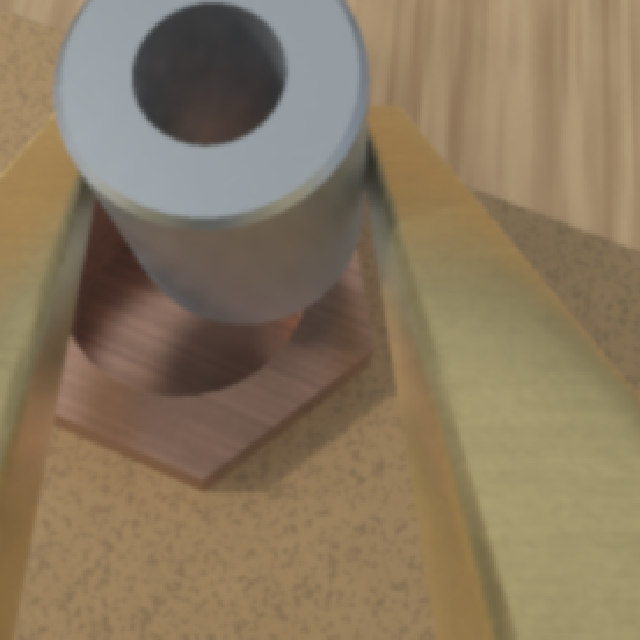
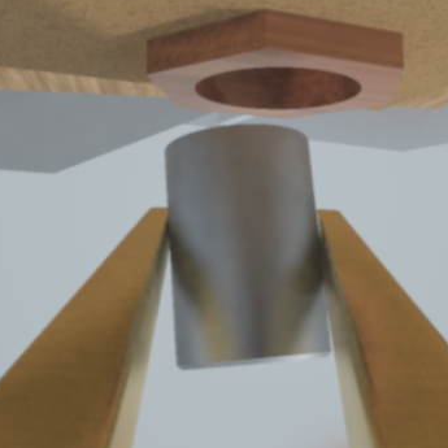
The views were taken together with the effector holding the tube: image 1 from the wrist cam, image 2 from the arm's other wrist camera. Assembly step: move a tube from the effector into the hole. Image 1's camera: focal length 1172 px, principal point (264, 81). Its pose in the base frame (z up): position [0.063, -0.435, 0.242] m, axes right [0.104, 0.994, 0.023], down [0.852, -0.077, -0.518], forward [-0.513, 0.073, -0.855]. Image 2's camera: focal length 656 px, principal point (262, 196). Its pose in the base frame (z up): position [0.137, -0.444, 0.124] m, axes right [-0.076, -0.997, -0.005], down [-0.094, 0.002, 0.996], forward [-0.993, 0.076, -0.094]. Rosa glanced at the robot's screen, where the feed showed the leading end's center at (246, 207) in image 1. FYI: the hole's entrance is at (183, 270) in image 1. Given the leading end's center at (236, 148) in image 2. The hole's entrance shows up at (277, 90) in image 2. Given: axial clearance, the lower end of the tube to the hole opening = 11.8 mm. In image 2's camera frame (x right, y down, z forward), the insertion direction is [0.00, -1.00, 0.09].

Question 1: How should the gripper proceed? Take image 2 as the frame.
Swing the tube's rear end 5 deg left and 8 deg to the far side, pivoting on its leading end. Shift the tube 8.7 mm right and 4.1 mm to the near side. Then push it straight in.
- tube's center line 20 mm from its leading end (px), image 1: (232, 157)
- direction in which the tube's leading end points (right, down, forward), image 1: [0.07, 0.39, 0.92]
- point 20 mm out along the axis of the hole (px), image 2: (277, 184)
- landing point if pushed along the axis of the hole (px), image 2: (237, 95)
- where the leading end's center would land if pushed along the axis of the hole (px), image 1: (245, 242)
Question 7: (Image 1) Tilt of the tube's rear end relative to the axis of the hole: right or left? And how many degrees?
6 deg left
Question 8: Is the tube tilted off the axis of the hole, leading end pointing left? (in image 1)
no
